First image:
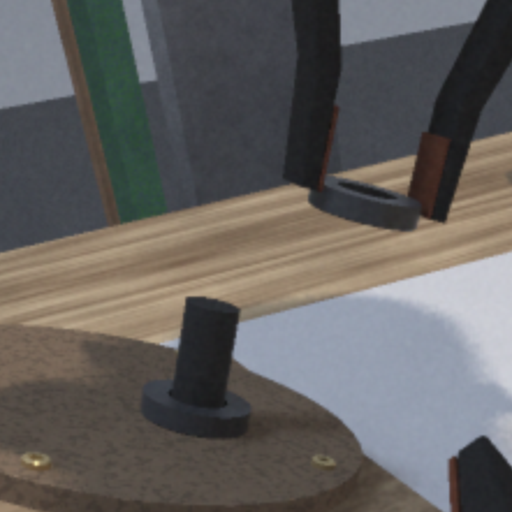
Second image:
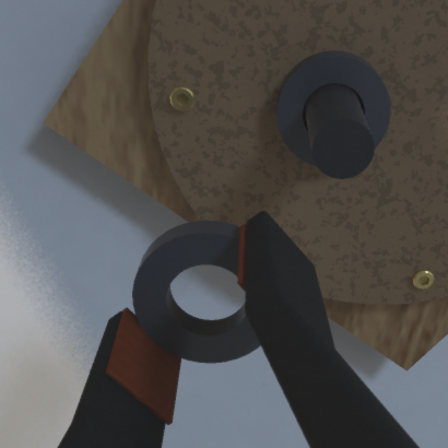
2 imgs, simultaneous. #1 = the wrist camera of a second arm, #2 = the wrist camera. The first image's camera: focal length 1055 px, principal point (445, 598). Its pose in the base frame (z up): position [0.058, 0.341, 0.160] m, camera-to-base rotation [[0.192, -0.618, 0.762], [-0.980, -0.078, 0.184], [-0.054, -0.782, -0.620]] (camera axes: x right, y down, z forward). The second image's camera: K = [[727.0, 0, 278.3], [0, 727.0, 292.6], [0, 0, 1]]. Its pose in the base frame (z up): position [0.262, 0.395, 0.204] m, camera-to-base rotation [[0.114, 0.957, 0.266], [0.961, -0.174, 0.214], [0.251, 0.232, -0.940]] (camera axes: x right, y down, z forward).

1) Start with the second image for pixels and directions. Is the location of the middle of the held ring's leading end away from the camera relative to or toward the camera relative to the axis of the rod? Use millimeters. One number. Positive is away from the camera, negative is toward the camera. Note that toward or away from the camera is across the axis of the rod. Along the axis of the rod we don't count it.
14.3
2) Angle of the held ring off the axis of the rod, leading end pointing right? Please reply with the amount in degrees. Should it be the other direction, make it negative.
0.0
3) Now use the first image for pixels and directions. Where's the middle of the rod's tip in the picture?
(213, 304)
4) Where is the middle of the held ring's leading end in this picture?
(362, 215)
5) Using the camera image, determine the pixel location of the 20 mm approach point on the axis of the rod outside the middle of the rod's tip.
(227, 215)
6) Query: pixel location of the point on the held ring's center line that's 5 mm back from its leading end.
(367, 192)
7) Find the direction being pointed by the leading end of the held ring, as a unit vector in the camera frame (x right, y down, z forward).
[-0.24, 0.86, 0.45]
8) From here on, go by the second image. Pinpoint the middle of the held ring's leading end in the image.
(209, 286)
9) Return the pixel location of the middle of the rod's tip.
(343, 149)
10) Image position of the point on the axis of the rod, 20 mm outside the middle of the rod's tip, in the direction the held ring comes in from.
(354, 189)
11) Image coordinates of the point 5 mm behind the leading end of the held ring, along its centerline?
(207, 300)
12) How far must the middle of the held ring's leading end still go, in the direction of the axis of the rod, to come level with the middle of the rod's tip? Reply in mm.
26.7 mm
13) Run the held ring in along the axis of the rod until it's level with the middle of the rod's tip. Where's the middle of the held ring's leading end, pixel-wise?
(217, 221)
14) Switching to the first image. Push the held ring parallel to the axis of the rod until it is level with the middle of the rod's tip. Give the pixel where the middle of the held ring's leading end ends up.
(338, 328)
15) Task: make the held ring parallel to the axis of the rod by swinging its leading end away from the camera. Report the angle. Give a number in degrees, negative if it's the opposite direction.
-2.1
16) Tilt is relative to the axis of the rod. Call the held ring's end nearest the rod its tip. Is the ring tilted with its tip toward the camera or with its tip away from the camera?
It's tilted 2.1° with its tip away from the camera.
